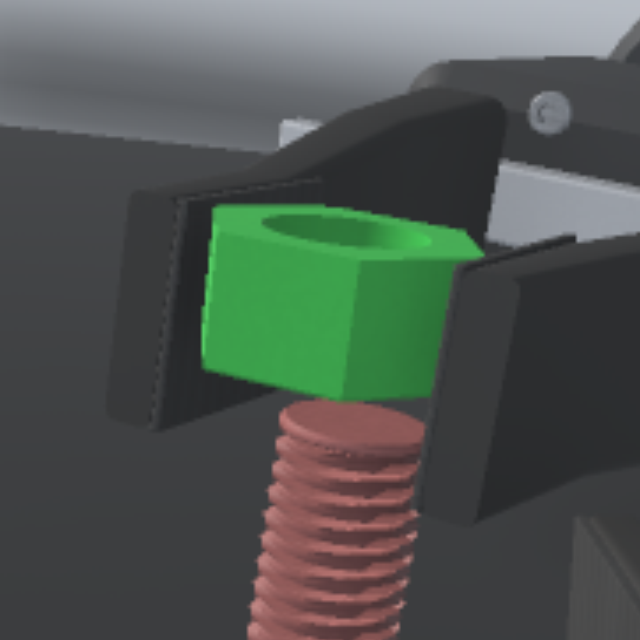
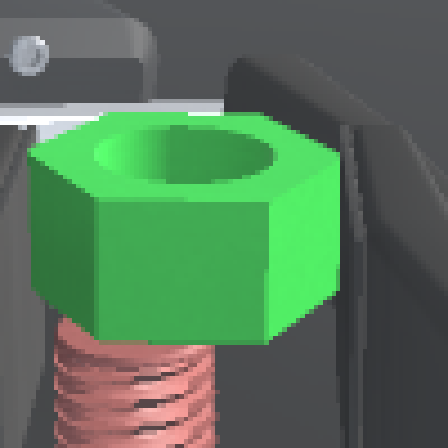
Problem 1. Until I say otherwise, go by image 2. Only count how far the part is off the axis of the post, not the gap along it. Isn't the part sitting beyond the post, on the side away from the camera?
No
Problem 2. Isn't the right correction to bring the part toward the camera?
No
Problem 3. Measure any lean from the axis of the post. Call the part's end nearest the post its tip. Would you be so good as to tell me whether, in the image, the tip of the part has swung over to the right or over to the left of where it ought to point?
It has swung 2° over to the left.
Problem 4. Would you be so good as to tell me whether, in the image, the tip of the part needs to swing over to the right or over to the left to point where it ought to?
It needs to swing 2° over to the right.
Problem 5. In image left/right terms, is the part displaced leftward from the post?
No
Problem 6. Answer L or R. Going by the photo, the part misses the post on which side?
R
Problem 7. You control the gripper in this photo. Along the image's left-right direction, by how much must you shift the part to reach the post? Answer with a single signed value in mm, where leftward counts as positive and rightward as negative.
+3.5 mm
